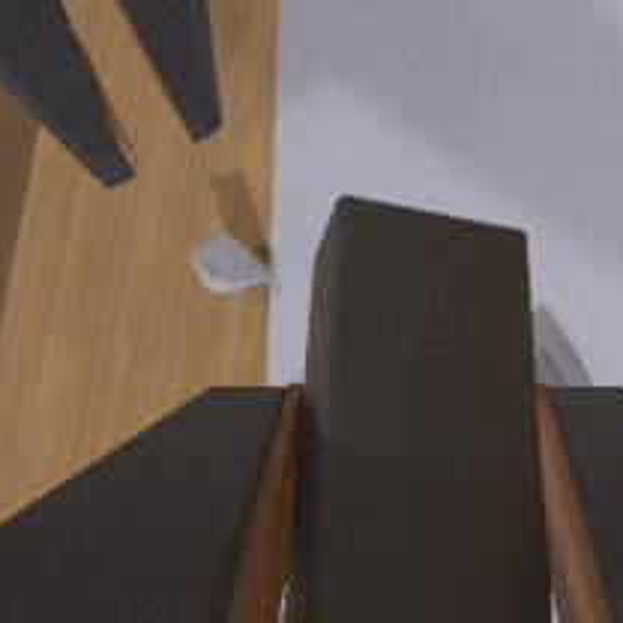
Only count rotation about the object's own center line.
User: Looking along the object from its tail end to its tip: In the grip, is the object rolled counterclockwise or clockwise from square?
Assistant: Clockwise
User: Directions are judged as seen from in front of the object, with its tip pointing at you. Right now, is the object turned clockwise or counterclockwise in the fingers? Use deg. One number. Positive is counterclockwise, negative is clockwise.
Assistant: 16
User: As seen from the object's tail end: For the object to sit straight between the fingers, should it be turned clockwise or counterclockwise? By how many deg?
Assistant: Counterclockwise, 16 degrees
